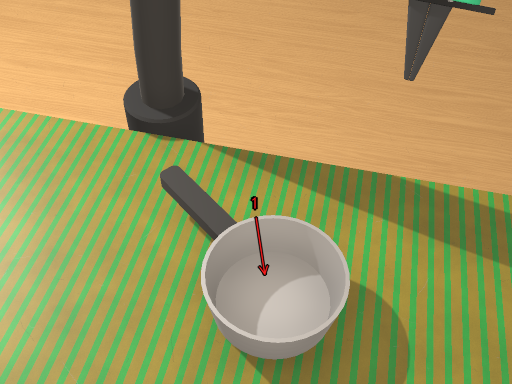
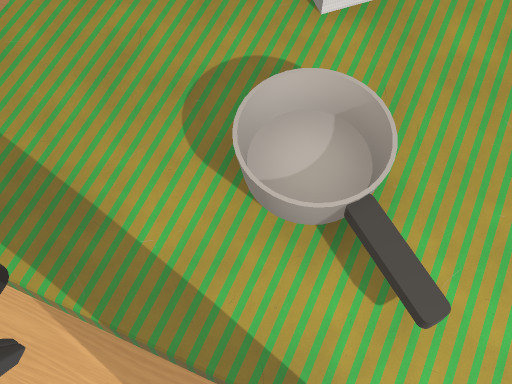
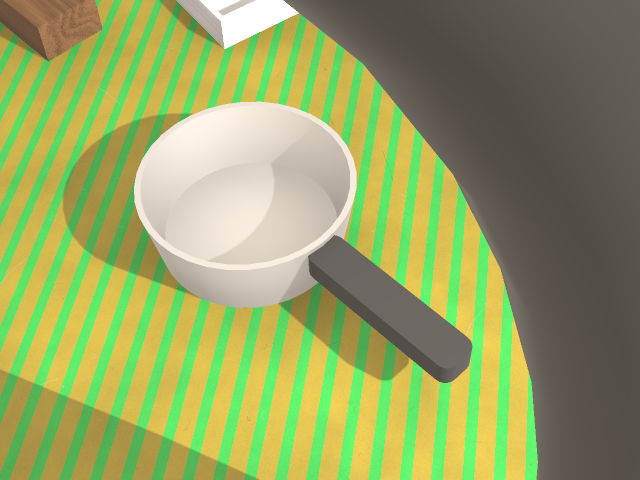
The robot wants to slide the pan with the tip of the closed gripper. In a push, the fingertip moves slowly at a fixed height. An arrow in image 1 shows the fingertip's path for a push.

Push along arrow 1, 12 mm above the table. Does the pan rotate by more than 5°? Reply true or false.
false
